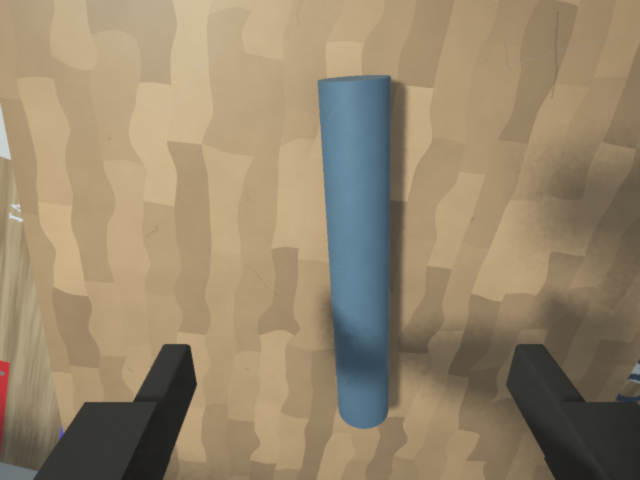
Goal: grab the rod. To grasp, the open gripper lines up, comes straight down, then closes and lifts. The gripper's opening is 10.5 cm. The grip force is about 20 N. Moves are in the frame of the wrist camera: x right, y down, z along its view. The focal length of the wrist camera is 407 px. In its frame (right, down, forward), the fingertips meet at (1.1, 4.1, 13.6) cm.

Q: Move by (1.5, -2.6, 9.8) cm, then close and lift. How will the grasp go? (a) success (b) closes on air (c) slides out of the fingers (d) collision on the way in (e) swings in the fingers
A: a

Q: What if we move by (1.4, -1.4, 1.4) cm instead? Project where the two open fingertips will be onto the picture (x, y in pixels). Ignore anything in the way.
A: (245, 312) and (529, 312)

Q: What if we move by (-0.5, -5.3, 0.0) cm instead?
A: (179, 203) and (492, 203)

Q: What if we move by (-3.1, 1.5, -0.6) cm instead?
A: (95, 415) and (421, 415)

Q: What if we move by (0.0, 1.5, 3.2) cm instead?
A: (219, 375) and (472, 374)
